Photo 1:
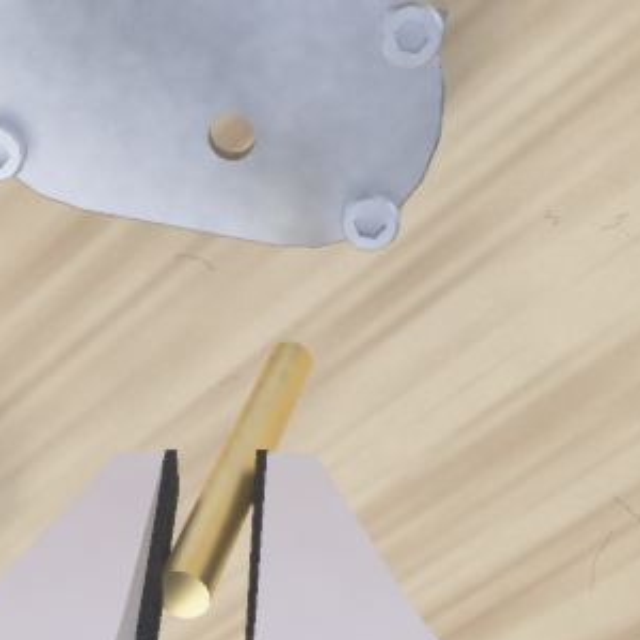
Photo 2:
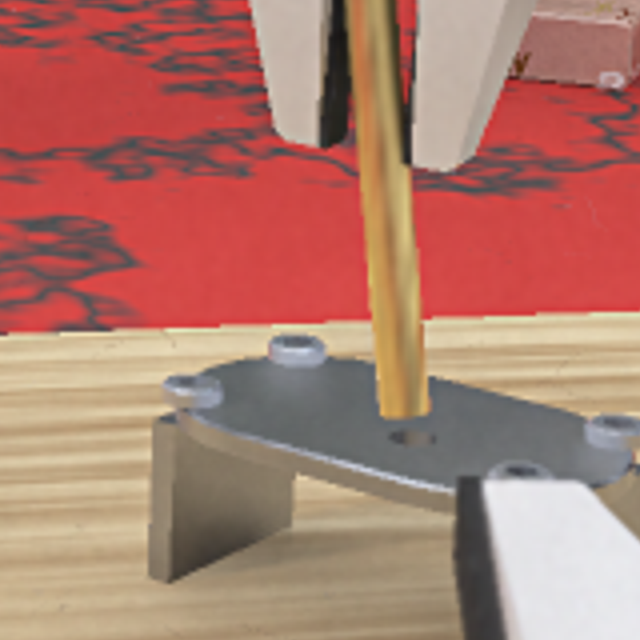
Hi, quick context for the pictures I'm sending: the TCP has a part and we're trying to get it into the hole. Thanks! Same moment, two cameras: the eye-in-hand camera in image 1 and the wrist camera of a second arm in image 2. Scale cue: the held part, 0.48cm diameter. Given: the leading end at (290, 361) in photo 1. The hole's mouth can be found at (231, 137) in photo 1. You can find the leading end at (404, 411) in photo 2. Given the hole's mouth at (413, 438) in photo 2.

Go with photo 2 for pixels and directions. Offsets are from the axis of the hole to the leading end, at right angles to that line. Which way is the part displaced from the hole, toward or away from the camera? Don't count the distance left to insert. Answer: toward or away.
toward

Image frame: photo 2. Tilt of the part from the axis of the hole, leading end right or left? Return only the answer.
right

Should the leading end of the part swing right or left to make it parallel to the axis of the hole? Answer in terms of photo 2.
left

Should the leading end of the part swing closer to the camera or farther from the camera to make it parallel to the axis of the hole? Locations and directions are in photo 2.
farther

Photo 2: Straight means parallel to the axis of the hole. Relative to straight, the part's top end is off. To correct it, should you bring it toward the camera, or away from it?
toward
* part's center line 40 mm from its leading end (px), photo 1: (188, 580)
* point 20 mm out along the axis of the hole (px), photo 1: (213, 209)
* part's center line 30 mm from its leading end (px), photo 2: (378, 96)
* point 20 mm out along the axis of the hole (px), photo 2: (428, 251)
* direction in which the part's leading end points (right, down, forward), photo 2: [0.10, 0.94, 0.31]
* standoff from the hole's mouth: 10.2 mm
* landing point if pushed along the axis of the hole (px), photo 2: (397, 511)
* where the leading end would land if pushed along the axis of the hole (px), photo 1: (295, 319)

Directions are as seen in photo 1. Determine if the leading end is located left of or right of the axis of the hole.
right
